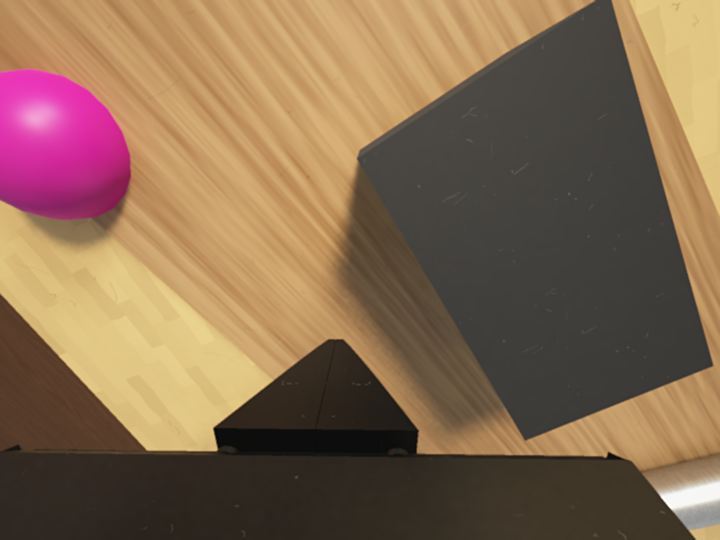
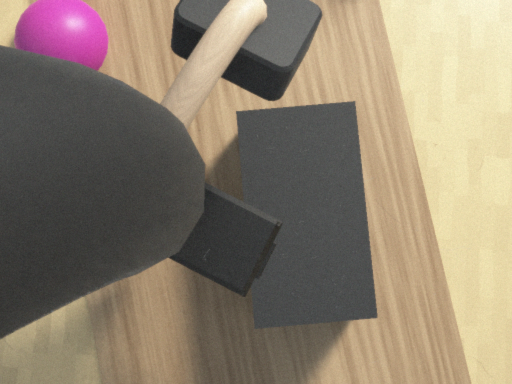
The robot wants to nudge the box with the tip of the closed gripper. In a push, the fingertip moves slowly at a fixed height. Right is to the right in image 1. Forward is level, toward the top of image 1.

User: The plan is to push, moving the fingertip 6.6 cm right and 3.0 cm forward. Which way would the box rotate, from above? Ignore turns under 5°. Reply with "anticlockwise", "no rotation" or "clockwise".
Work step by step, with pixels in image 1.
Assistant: The push goes from (336, 348) to (528, 274).
In image 1, it goes mostly right.
The center of mass is at (515, 244). Projected to the push's height, it's at (544, 265).
The push's line passes through the center of mass.
Pushing right, through the center of mass, slides it with almost no turn.
Answer: no rotation

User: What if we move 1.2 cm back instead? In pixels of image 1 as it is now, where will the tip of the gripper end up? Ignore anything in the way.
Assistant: (337, 375)

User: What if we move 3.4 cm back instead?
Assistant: (338, 418)

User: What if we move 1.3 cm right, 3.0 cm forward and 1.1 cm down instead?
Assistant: (370, 264)

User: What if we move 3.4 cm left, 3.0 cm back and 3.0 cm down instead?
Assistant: (274, 362)

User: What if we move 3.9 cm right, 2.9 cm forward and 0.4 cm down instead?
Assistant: (446, 274)

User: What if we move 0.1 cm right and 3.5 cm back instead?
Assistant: (341, 419)

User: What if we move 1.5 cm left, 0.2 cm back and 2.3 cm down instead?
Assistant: (307, 321)
